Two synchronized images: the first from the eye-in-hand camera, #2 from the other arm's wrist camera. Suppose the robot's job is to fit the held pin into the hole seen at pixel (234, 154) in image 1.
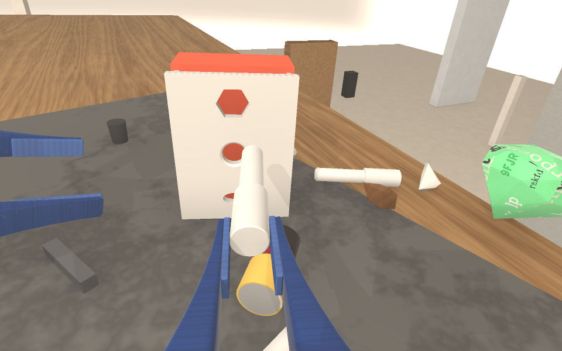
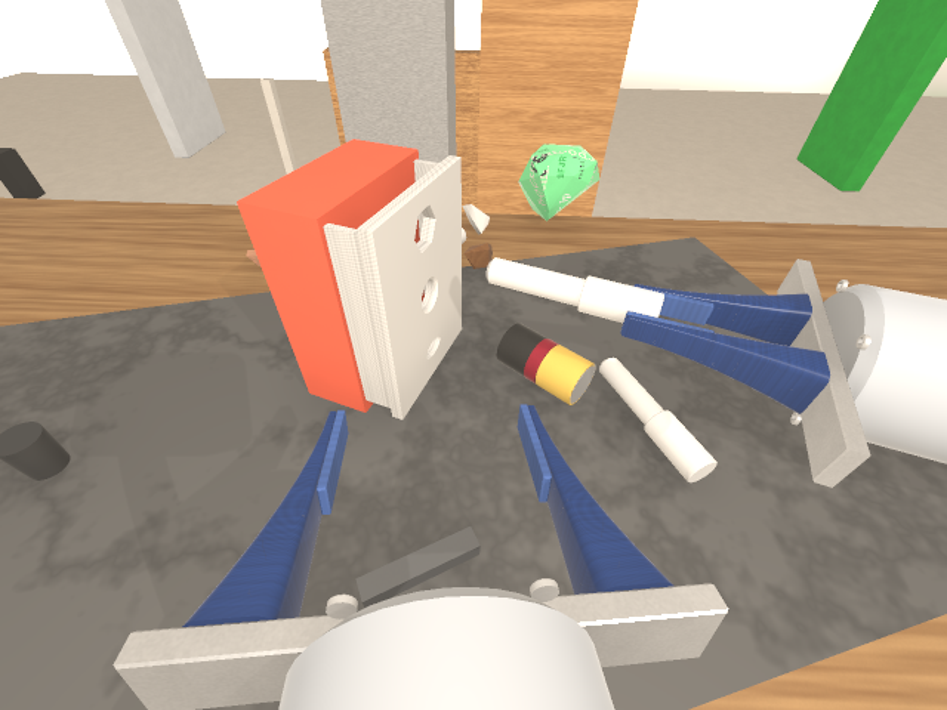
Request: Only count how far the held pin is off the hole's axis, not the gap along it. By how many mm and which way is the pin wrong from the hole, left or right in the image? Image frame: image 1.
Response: 11 mm right

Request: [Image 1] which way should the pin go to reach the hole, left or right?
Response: left
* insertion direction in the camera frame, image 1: [-0.11, -0.51, 0.85]

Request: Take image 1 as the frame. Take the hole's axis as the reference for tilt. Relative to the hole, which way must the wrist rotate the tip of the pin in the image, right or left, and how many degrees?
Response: Left, 3 degrees

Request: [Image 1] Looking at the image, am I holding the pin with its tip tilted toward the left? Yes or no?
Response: No
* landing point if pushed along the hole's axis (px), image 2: (438, 257)
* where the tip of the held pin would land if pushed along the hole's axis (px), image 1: (251, 134)
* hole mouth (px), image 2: (430, 295)
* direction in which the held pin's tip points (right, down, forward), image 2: [-0.91, -0.29, 0.29]
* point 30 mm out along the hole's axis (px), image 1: (233, 178)

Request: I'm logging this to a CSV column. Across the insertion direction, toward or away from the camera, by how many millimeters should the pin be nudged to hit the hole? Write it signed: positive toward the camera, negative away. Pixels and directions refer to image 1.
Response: -15

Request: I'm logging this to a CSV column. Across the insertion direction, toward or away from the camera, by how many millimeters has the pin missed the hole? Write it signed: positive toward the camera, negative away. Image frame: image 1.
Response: 15
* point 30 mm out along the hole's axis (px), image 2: (486, 309)
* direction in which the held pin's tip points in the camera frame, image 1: [-0.06, -0.51, 0.86]
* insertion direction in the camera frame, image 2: [-0.93, -0.27, 0.26]
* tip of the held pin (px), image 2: (489, 269)

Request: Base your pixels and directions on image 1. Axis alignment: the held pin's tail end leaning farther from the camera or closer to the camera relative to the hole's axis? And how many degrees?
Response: 0°
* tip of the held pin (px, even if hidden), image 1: (252, 153)
